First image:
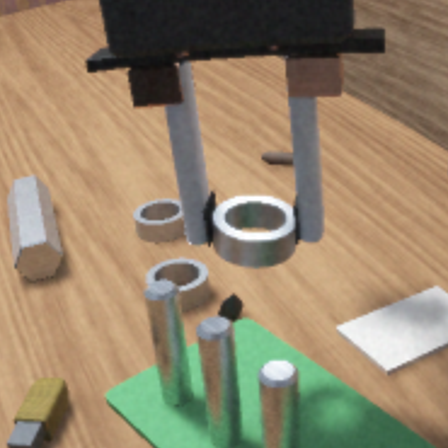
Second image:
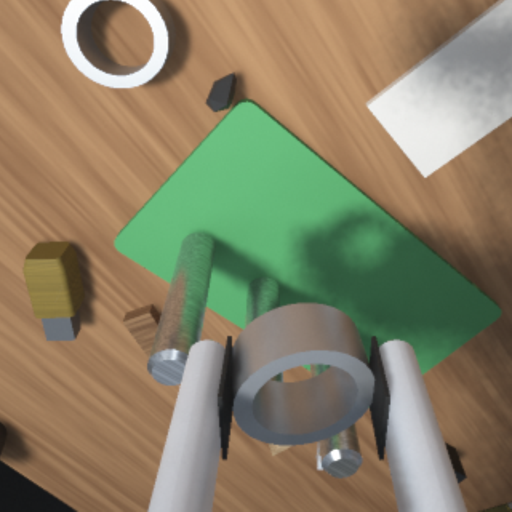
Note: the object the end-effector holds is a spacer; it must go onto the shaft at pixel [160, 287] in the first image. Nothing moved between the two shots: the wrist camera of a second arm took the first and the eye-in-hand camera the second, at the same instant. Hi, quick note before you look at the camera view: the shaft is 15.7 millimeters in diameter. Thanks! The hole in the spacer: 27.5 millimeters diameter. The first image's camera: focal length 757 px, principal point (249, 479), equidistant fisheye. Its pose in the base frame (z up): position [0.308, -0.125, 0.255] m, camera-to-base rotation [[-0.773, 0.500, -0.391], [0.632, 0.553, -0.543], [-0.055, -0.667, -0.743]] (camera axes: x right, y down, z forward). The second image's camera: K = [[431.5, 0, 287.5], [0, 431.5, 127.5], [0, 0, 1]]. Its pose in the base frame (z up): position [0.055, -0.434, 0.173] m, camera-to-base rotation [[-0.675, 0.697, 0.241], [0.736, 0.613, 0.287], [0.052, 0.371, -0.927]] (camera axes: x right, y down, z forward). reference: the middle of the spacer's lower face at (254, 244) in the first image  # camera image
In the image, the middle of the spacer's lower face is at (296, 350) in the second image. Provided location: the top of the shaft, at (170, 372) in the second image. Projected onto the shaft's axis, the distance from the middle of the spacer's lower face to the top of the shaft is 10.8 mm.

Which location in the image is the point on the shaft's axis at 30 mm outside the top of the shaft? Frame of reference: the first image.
(151, 228)
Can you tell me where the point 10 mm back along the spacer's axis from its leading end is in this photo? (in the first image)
(255, 226)
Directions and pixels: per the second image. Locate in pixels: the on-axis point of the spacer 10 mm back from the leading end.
(302, 383)
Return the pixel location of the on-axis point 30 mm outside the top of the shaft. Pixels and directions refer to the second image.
(147, 477)
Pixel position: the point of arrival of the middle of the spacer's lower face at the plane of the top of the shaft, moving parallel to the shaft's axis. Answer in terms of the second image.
(294, 320)
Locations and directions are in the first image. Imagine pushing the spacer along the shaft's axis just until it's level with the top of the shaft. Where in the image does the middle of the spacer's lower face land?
(255, 265)
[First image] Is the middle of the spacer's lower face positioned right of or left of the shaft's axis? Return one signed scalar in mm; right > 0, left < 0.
43.4
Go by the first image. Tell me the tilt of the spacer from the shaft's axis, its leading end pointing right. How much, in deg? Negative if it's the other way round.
-4
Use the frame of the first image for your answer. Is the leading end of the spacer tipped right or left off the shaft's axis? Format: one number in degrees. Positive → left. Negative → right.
4
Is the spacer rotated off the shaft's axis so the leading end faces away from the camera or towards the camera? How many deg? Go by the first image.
Away, 4°
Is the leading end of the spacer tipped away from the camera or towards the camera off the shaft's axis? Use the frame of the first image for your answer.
Away
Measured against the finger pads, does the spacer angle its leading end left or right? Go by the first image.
Left
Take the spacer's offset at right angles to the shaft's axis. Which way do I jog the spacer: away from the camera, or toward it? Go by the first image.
toward
